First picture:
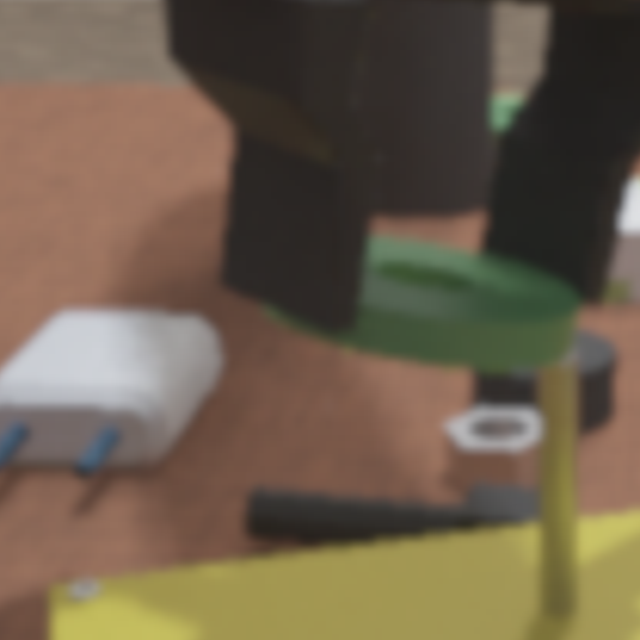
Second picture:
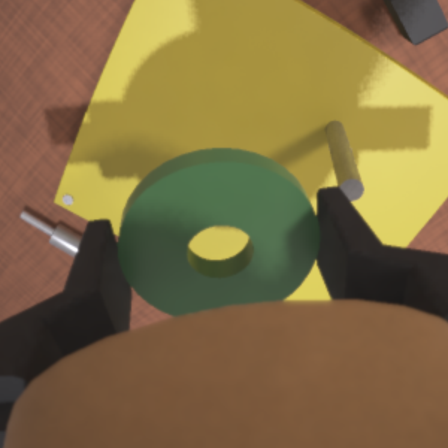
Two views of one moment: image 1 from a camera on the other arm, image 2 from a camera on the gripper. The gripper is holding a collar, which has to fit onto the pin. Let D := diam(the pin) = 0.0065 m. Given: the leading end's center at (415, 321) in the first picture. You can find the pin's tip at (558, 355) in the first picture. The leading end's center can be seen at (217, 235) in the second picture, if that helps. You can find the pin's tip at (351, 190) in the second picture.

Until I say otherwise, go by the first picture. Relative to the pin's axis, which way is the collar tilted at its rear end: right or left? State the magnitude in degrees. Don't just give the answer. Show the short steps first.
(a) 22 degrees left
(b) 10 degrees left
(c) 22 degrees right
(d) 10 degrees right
Leading end at (415, 321)
10 mm back along its center line: (427, 251)
If it were straight, that would be at (414, 252)
The difference has a component of 13.2 px right
At about 7.25 px/mm, that's 13.2 / 7.25 = 1.8 mm
Its rear end leans asin(1.8 / 10) = 10° that way, so its leading end points left
Answer: d
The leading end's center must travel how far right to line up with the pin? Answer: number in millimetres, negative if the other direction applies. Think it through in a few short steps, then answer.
Leading end at (415, 321), pin at (558, 355)
Gap along the axis ≈ 14.8 mm
Pushed straight on, it lands at (417, 421)
Its miss has a component of 141.4 px left
Scale that way ≈ 6.8 px/mm
Offset = 141.4 / 6.8 = 20.8 mm
Answer: 20.8
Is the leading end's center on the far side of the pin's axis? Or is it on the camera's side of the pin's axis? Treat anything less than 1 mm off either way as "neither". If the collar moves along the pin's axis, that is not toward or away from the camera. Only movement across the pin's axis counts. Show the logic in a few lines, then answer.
The first picture: leading end at (415, 321), pin at (558, 355)
The second picture: leading end at (217, 235), pin at (351, 190)
Let g be the gap along the axis, d the offset away from the first picture's camera, and s the offset to the right in the first picture
s ≈ -20.8 mm
In the first picture it looks 4.6 mm out along the axis: 0.93 g + 0.36 d + 0.01 s = 4.6
In the second picture it looks -31.8 mm across the axis (right is positive): 0.88 d + 0.48 s = -31.8
Solving: g = 14.8 mm, d = -24.8 mm
Answer: camera's side
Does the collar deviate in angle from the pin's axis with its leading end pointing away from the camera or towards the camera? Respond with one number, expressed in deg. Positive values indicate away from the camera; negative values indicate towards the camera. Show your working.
If it were straight, the collar would be seen about 70° from end-on
It's seen about 76° from end-on
Its rear end leans 76 - 70 = 6° away from the camera, so its leading end points towards the camera
Answer: -6
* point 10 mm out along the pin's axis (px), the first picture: (558, 292)
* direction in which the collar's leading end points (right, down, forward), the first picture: [-0.18, 0.97, 0.15]
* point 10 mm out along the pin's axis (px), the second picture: (357, 211)
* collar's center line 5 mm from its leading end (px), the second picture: (219, 248)
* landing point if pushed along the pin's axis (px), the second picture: (224, 202)
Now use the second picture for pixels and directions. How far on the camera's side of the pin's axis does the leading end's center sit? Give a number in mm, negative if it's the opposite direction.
-2.8
